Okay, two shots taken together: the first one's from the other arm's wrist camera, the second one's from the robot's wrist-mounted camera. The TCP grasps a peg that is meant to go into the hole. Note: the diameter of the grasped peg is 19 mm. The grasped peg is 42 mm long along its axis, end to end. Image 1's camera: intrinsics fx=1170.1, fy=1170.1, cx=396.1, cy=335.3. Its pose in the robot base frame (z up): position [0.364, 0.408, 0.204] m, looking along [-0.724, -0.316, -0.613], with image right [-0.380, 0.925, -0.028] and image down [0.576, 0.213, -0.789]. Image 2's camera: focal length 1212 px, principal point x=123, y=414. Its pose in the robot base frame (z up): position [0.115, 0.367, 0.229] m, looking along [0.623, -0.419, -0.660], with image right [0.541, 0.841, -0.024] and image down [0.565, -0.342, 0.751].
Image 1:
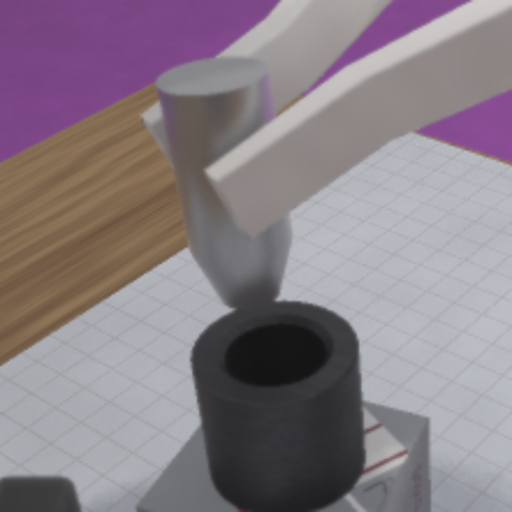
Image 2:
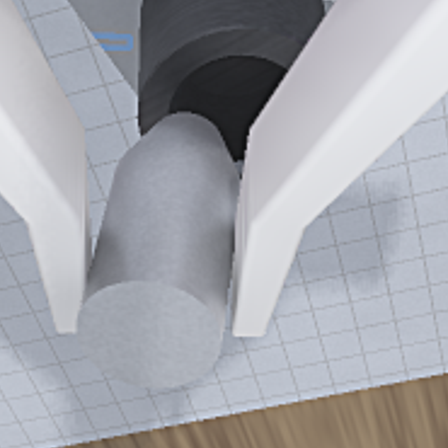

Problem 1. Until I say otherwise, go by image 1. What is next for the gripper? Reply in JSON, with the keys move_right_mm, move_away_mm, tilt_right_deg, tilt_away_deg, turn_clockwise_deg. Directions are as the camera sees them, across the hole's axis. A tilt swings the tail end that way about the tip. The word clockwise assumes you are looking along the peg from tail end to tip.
{"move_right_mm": 3.2, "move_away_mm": -7.5, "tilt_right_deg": 2, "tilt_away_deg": -7, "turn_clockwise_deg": 0}
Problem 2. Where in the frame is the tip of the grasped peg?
x=250, y=294
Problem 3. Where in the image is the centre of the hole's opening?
x=274, y=349
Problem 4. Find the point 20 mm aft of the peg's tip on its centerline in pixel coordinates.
x=233, y=197
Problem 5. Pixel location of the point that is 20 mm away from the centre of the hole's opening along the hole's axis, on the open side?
x=264, y=260
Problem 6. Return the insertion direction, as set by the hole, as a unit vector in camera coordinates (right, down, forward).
[0.03, 0.79, 0.61]
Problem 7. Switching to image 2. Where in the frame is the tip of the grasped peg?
x=186, y=143
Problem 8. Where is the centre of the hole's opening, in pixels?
x=237, y=116
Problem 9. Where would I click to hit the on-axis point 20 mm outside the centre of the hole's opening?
x=243, y=198
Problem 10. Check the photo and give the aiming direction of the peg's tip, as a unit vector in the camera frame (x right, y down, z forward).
[0.15, -0.73, 0.66]
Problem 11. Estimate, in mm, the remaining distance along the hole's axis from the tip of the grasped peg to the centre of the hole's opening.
8 mm
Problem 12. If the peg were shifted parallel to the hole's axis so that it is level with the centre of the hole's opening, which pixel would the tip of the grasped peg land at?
x=185, y=114
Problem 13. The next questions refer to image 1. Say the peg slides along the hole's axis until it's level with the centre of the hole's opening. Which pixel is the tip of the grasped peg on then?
x=254, y=327
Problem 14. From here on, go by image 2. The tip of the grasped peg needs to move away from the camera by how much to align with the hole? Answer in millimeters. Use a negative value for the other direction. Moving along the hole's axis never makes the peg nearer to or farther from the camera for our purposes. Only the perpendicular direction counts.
1
